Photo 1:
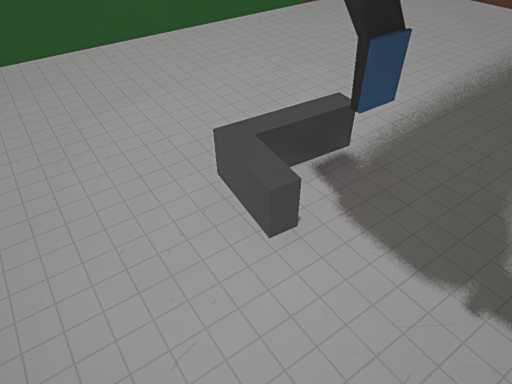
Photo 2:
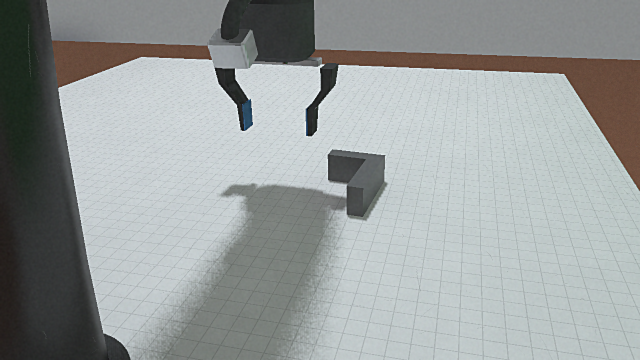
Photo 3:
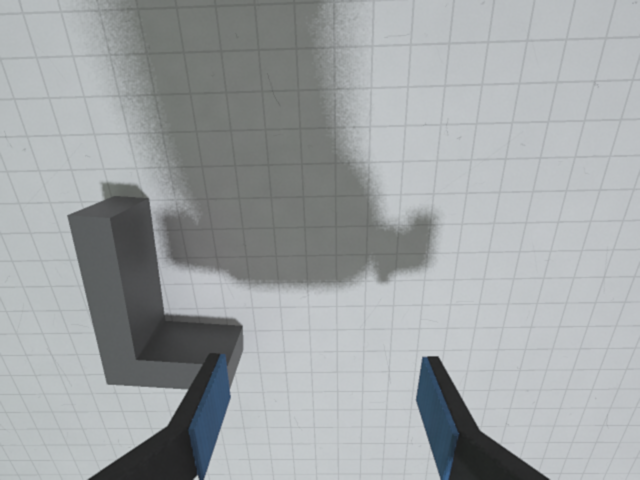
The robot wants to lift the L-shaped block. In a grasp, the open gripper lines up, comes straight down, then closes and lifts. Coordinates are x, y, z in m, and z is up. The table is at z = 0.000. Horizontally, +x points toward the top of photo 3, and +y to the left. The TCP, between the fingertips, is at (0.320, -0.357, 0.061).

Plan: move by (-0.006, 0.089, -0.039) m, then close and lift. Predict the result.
It's held firmly, and lifts cleanly.

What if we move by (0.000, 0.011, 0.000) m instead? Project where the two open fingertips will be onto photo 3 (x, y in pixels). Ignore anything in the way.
(195, 375) and (385, 378)

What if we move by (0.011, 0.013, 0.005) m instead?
(177, 360) and (383, 363)
